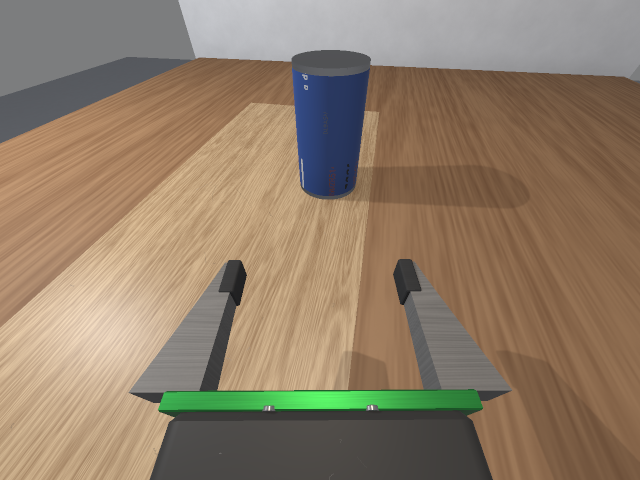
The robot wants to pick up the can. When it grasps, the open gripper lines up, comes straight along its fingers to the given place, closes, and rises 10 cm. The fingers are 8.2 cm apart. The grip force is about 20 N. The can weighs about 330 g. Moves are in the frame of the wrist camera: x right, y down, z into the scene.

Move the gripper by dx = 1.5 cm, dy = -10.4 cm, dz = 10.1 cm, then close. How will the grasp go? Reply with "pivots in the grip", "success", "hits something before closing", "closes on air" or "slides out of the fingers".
slides out of the fingers

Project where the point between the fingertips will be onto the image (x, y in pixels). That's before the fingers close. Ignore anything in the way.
[335, 146]
